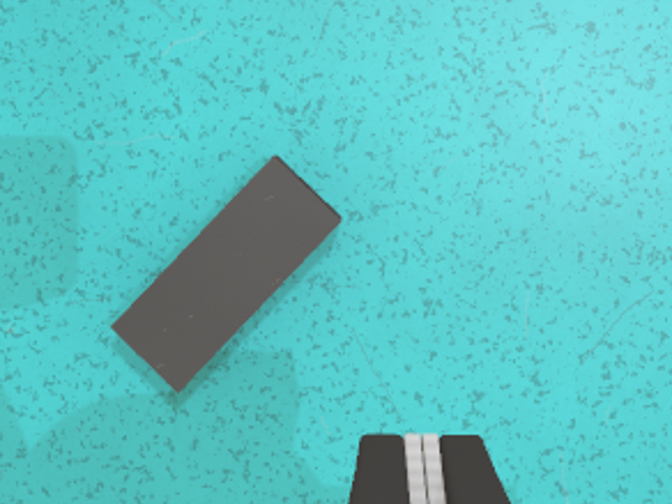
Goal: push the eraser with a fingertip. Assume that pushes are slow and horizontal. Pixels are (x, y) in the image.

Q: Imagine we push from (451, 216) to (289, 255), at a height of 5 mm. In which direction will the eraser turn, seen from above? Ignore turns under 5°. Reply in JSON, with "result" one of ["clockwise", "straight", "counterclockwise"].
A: {"result": "counterclockwise"}
